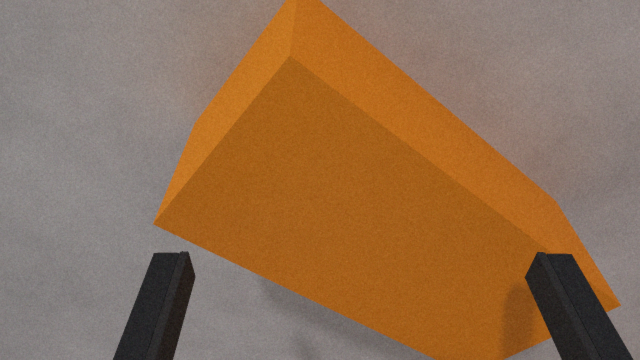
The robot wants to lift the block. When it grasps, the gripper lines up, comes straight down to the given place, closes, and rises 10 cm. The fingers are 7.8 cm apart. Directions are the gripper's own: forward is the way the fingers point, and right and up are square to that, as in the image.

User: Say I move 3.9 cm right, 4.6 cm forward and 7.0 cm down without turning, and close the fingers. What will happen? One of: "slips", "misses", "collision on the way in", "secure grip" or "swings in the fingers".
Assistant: slips
